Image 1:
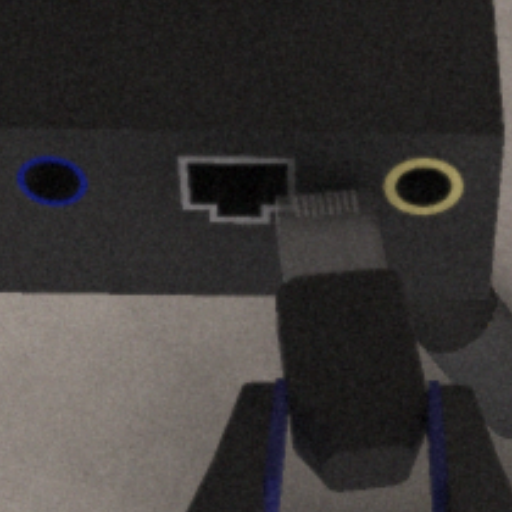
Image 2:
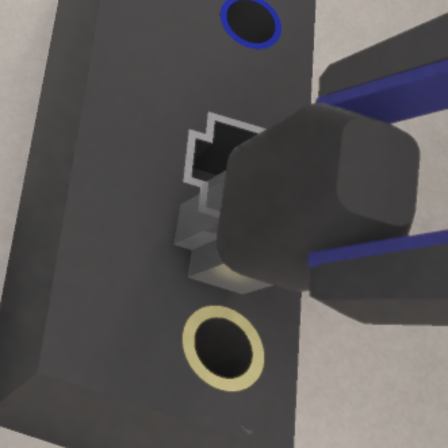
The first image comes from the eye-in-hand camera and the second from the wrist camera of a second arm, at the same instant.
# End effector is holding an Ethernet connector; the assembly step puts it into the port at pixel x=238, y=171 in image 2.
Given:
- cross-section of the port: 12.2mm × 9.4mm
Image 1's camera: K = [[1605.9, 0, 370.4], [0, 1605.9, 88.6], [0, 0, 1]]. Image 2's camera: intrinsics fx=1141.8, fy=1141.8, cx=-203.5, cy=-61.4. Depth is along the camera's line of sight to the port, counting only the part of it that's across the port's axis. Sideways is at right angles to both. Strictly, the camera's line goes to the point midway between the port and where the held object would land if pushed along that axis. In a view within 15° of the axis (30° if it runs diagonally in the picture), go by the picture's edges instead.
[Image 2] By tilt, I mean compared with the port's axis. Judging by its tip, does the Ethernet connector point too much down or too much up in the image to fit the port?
up

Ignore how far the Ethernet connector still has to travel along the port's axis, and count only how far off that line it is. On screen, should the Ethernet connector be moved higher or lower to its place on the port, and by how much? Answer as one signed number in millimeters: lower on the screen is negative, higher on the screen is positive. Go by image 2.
+4.7 mm

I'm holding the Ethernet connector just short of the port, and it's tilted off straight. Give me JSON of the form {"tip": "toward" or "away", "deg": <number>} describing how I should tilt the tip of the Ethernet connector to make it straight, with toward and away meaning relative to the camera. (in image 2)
{"tip": "toward", "deg": 7}

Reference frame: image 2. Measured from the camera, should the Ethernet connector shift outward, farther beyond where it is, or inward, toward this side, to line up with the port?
Outward

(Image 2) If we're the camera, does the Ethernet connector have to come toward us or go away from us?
away from us

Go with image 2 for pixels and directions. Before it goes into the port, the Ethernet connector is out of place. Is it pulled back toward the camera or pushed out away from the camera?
Pulled back
